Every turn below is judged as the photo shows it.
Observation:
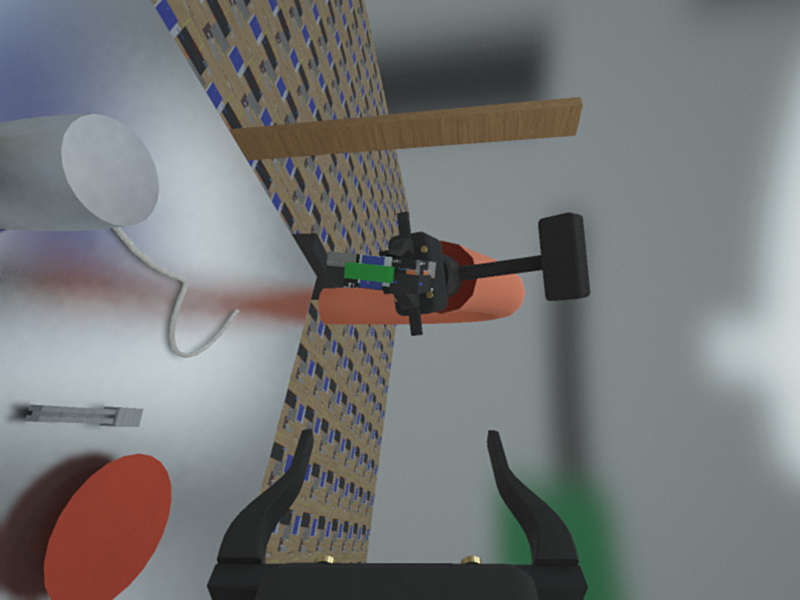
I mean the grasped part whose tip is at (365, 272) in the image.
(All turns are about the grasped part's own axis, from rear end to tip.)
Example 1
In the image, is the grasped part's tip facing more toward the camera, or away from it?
toward

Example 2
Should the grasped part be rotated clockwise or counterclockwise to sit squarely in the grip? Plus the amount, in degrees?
counterclockwise, 13.5 degrees
